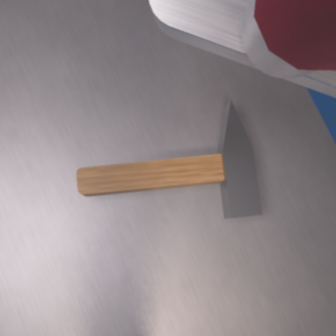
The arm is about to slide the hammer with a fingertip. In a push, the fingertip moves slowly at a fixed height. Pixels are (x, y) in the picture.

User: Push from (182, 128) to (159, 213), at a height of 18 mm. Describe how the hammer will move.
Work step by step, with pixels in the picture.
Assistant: In the picture, it goes mostly down.
The center of mass is at (229, 171).
The push's line passes left of the center of mass.
Pushing down, left of the center of mass, turns it counterclockwise.
Answer: It slides, and turns counterclockwise by about 45° (seen from above).
